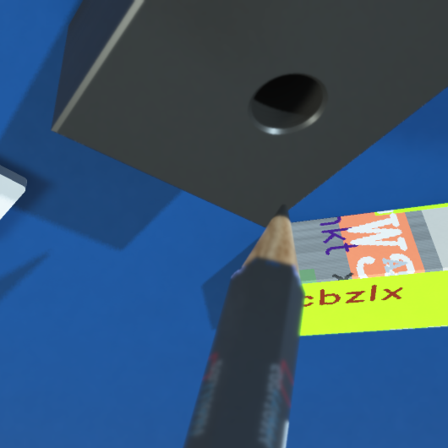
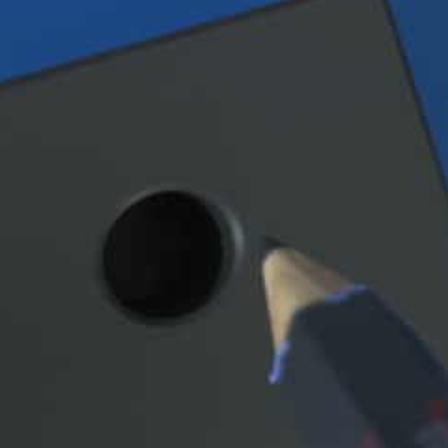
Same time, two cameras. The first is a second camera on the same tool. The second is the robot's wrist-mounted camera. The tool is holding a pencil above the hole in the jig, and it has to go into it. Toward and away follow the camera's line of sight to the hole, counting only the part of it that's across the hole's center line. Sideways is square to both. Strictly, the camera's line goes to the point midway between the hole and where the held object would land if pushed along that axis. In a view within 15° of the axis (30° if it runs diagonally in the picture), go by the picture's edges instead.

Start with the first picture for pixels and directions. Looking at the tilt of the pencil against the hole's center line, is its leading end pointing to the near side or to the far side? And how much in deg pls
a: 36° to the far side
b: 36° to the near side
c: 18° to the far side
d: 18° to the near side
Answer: c

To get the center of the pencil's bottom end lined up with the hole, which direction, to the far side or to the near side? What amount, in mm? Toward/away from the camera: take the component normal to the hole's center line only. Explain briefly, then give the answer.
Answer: Leading end at (284, 206), hole at (287, 105)
Gap along the axis ≈ 23.1 mm
Pushed straight in, it lands at (268, 122)
Its miss has a component of 12.2 px to the far side
Scale that way ≈ 3.92 px/mm
Offset = 12.2 / 3.92 = 3.1 mm
Answer: near side, 3.1 mm

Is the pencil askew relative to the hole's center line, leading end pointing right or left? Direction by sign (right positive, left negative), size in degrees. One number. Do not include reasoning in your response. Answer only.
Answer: +10
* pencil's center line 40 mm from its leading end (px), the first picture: (249, 371)
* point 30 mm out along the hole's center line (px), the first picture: (312, 220)
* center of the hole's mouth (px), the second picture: (171, 254)
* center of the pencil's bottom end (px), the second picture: (266, 241)
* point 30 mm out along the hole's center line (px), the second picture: (225, 265)
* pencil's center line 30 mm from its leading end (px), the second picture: (375, 402)
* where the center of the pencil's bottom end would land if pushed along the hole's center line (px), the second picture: (219, 236)

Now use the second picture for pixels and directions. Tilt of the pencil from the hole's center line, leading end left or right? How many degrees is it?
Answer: left, 4°

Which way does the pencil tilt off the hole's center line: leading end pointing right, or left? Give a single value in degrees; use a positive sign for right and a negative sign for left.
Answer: -4

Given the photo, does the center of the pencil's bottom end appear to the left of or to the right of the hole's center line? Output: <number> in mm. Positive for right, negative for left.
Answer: +4.6

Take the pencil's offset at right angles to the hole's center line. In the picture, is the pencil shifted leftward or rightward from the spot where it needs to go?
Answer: It's shifted rightward.

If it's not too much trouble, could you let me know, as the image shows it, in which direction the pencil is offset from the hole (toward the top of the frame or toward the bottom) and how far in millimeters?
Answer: Toward the top of the frame, 1.7 mm

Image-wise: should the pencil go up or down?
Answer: Down
